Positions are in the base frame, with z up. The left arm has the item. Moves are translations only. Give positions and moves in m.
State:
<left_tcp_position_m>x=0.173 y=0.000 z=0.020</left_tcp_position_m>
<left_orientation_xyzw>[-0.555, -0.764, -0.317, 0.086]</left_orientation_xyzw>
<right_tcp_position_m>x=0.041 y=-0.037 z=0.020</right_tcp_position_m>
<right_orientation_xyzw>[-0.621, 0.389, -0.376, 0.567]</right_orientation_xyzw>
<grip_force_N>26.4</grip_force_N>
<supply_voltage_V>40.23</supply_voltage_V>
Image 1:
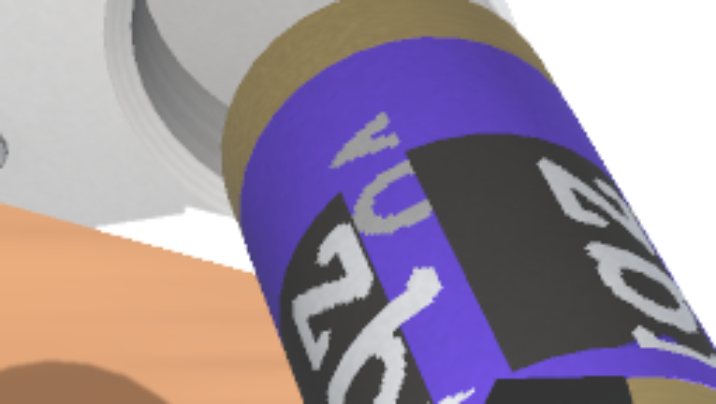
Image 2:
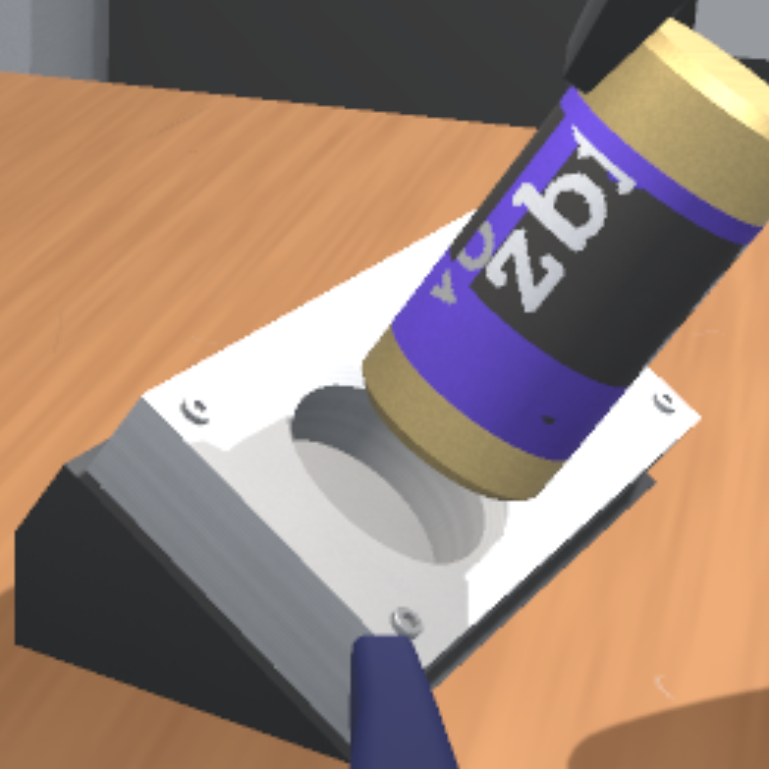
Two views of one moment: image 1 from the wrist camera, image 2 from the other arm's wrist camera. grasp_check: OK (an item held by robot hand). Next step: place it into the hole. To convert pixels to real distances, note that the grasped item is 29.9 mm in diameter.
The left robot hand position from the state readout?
x=0.173 y=0.000 z=0.020

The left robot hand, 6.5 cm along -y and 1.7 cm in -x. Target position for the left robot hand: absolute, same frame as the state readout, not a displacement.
x=0.156 y=-0.065 z=0.020
